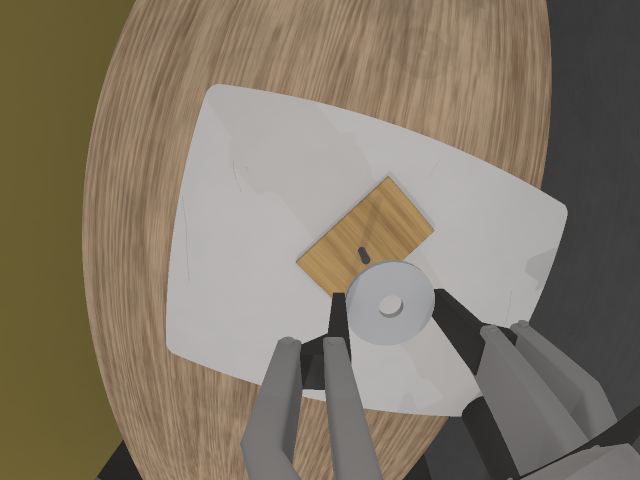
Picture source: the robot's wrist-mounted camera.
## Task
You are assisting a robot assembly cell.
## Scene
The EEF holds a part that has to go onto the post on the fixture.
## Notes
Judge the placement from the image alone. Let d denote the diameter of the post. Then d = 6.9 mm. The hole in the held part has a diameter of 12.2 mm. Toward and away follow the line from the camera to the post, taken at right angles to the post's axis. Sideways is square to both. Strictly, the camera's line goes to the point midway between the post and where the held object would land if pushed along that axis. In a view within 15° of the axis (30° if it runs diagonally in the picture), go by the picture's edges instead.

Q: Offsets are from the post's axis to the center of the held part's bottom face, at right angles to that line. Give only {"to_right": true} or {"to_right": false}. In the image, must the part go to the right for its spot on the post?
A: {"to_right": false}
